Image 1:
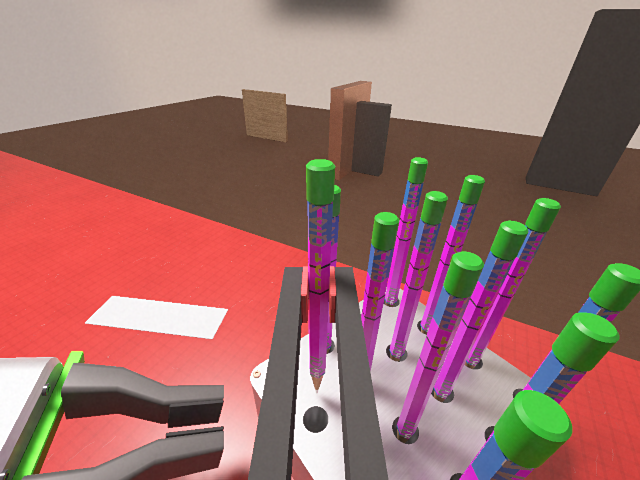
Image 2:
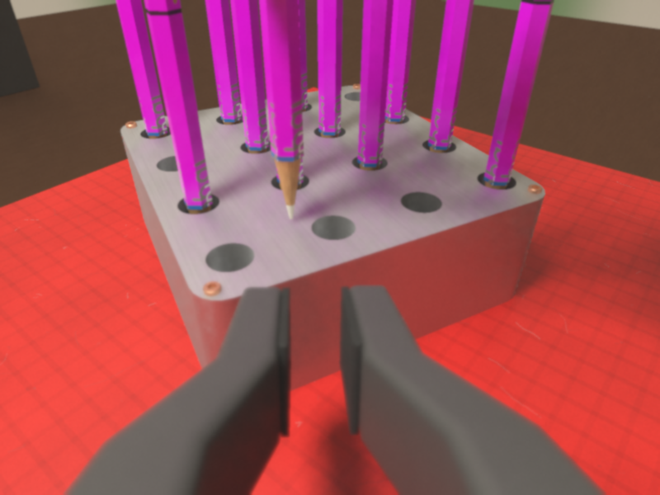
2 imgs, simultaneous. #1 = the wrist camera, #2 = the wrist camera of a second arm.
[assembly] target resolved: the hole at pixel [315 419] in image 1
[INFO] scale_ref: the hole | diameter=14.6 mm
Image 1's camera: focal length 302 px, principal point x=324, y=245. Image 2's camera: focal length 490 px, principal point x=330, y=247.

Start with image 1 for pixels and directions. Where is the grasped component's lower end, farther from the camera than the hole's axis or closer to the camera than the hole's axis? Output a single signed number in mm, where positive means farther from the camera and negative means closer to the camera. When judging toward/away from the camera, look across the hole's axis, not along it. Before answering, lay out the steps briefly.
Image 1: lower end at x=316, y=392, hole at x=315, y=419
Image 2: lower end at x=291, y=218, hole at x=333, y=227
Let g be the gap along the axis, d the offset away from image 1's camera, and s the offset to the right in image 1
s ≈ 0.3 mm
In image 1 it looks 13.6 mm out along the axis: 0.43 g + 0.9 d = 13.6
In image 2 it looks 2.9 mm out along the axis: 0.83 g + 0.11 d + 0.55 s = 2.9
Solving: g = 1.4 mm, d = 14.5 mm
=> +14.5
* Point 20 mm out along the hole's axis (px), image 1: x=316, y=400
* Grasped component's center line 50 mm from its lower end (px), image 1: x=317, y=338
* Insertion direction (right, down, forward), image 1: [-0.03, 0.82, 0.56]
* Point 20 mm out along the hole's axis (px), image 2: x=333, y=172
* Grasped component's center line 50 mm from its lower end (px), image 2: x=282, y=63
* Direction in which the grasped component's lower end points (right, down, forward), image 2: [0.00, 0.81, 0.59]
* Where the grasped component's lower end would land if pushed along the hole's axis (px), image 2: x=291, y=221
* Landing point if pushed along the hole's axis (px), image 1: x=316, y=394
